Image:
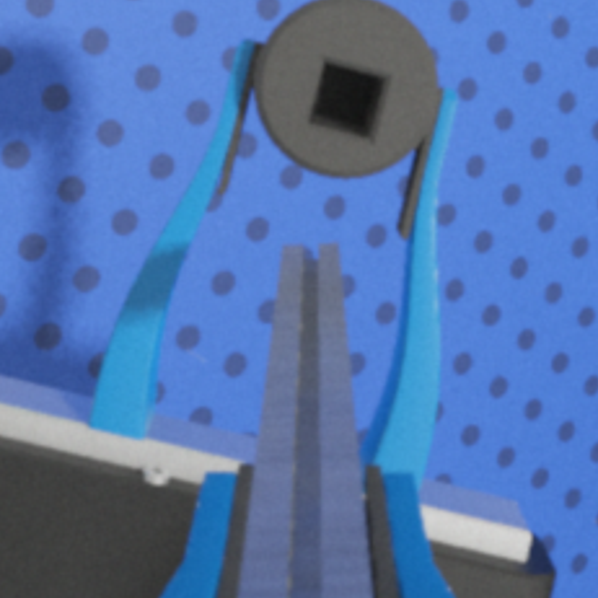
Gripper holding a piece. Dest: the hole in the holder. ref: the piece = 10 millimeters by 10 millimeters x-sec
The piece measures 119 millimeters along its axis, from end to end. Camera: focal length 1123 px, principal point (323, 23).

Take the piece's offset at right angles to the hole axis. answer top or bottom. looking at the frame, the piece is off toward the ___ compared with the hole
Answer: bottom
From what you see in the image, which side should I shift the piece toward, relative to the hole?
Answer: The right
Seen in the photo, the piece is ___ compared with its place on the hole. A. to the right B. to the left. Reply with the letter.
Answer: B
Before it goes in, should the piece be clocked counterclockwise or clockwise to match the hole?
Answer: clockwise
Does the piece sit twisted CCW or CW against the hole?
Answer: It sits twisted 17° CCW.
